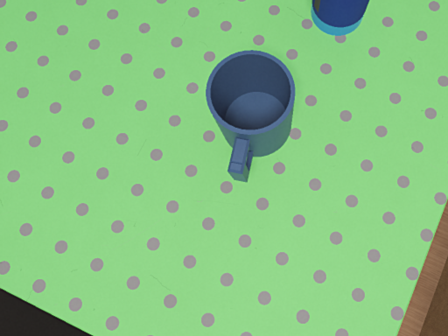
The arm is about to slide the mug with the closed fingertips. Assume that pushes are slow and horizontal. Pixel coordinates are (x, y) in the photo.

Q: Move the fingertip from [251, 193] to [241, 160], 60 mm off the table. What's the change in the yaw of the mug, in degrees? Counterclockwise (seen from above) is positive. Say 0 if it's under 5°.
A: -8

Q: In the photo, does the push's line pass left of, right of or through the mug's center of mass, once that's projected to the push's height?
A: Left of it

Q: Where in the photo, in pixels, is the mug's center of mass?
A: [252, 117]

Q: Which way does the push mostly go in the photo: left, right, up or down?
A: up
